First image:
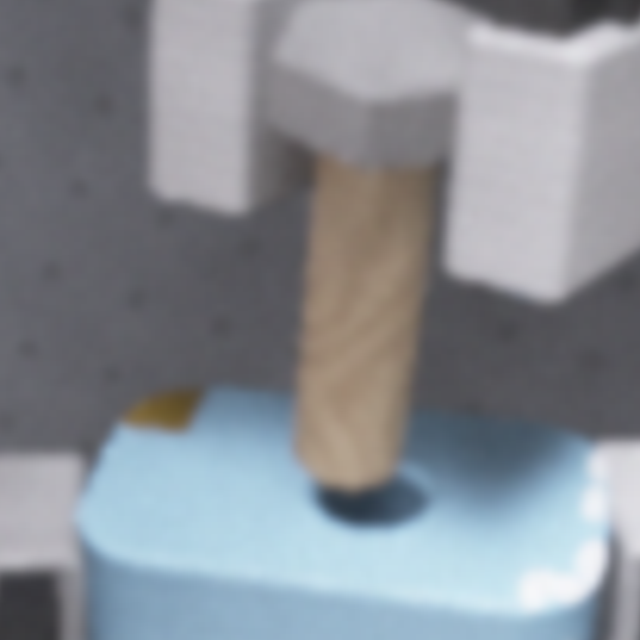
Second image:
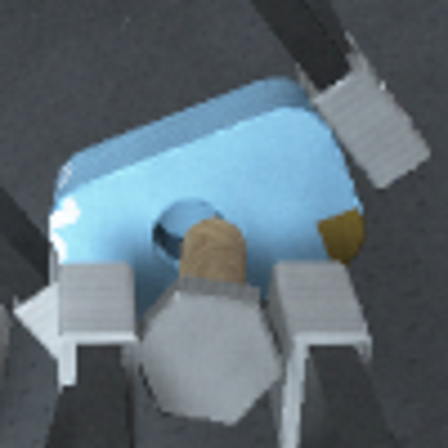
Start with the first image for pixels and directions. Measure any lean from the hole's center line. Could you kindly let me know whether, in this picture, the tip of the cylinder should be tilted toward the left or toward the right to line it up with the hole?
The tip should be tilted toward the right.
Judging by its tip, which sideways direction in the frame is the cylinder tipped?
Left
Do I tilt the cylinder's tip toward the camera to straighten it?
Yes.
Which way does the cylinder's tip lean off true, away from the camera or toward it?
Away
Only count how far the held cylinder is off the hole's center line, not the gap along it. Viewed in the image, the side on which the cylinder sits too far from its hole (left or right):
Left
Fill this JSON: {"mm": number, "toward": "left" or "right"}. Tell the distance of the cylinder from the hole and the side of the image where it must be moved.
{"mm": 1.9, "toward": "right"}
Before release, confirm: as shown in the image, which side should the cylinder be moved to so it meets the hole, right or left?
Right
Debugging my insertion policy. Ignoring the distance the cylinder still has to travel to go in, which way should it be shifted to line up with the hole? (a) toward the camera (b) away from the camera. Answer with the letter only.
a
